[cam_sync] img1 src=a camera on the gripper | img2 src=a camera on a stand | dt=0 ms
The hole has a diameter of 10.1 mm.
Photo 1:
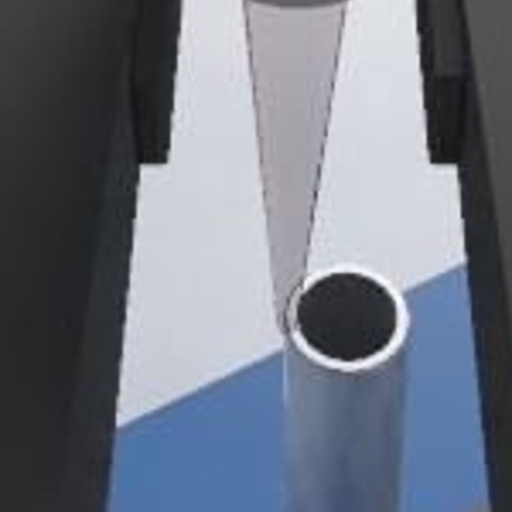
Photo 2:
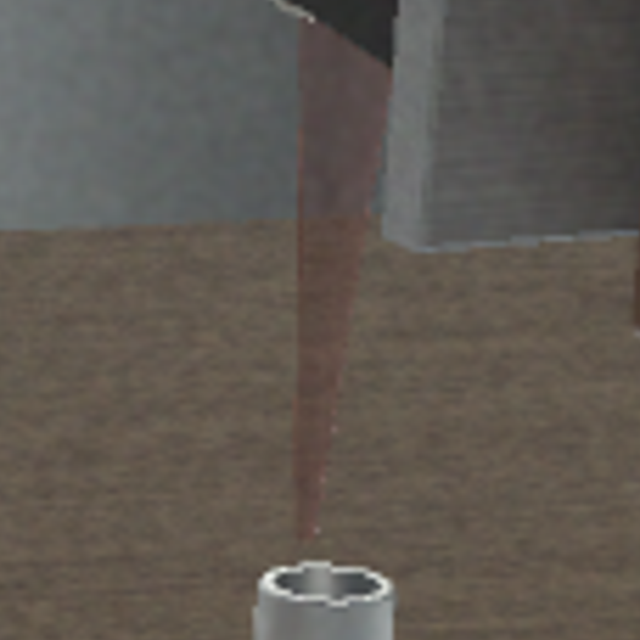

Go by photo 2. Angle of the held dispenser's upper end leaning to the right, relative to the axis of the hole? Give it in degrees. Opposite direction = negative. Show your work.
Tip at (304, 539)
30 mm back along its center line: (333, 214)
If it were straight, that would be at (326, 214)
The difference has a component of 7.3 px to the right
At about 11.31 px/mm, that's 7.3 / 11.31 = 0.6 mm
Its upper end leans asin(0.6 / 30) = 1° that way, so its tip points to the left
=> 1
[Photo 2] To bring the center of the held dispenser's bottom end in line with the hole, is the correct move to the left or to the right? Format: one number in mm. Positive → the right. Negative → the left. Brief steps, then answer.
Tip at (304, 539), hole at (327, 583)
Gap along the axis ≈ 6.4 mm
Pushed straight in, it lands at (300, 606)
Its miss has a component of 25.4 px to the left
Scale that way ≈ 10.89 px/mm
Offset = 25.4 / 10.89 = 2.3 mm
=> 2.3
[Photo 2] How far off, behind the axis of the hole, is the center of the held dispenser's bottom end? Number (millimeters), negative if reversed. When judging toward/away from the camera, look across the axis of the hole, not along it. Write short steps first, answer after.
Photo 2: tip at (304, 539), hole at (327, 583)
Photo 1: tip at (287, 327), hole at (347, 315)
Let g be the gap along the axis, d the offset away from photo 2's camera, and s the offset to the right in photo 2
s ≈ -2.3 mm
In photo 2 it looks 3.9 mm out along the axis: 0.96 g + 0.29 d = 3.9
In photo 1 it looks -1.3 mm out along the axis: 0.57 g + 0.73 d - 0.37 s = -1.3
Solving: g = 6.5 mm, d = -8.0 mm
=> -8.0
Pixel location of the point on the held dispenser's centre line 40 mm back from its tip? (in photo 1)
(294, 23)
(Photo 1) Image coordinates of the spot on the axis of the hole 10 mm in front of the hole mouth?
(349, 251)
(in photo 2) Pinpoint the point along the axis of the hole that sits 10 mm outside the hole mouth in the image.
(334, 479)
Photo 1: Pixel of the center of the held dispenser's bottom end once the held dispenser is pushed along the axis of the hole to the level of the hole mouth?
(287, 367)
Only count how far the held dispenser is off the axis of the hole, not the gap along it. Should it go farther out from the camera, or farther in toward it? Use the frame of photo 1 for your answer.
Farther out from the camera, 5.8 mm.
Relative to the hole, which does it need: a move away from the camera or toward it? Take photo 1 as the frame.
away
